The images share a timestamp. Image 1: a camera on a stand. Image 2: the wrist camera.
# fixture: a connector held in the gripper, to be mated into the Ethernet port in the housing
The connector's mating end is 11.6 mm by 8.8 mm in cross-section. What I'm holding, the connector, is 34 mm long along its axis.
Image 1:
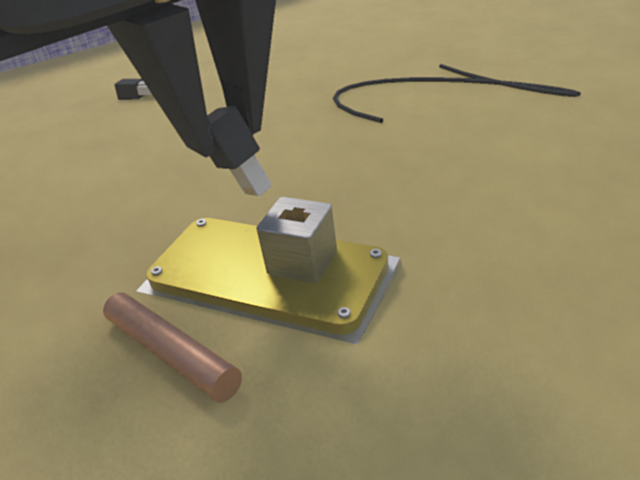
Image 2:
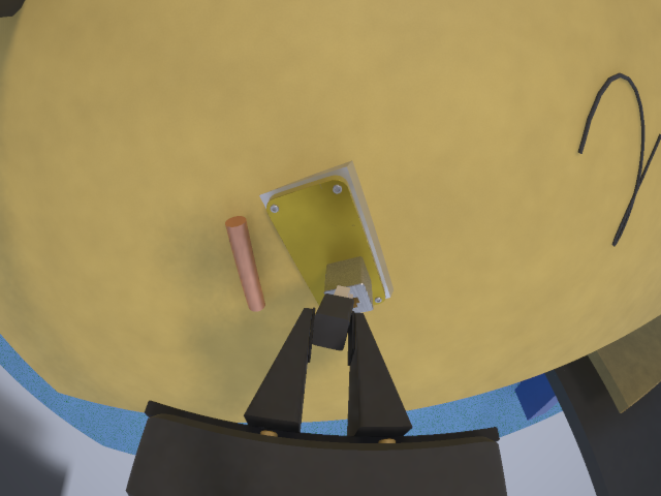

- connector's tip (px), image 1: (258,190)
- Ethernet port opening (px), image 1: (294,215)
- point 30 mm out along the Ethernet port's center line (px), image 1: (282,148)
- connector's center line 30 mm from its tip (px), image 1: (218,125)
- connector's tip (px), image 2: (342,296)
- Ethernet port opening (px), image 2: (349,301)
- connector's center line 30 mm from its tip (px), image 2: (331,327)
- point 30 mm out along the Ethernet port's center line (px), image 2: (349,345)
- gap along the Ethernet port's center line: 9.0 mm
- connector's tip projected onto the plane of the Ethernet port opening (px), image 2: (342,283)
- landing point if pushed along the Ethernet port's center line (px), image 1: (262,209)

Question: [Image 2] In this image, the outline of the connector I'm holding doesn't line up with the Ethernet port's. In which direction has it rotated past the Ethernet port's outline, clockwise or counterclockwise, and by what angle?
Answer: Clockwise, 25°.

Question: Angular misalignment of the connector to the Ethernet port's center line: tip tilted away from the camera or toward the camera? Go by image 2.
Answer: away

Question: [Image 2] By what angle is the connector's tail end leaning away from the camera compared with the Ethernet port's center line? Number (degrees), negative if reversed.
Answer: -20

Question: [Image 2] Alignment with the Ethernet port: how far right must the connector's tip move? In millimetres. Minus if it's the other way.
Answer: +3.8

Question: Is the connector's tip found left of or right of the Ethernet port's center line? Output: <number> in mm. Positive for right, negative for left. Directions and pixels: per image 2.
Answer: -3.8

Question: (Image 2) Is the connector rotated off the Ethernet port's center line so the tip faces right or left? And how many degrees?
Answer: right, 8 deg

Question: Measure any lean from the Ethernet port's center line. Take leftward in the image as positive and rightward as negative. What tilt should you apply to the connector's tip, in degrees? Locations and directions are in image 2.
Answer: 8°

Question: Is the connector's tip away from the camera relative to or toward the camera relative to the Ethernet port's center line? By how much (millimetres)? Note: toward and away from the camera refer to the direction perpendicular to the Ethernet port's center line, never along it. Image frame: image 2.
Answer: toward, 14.4 mm

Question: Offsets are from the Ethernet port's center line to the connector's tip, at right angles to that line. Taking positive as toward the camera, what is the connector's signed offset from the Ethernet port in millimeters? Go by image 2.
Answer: +14.4 mm

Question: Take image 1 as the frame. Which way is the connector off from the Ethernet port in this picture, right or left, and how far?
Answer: Left, 12.0 mm
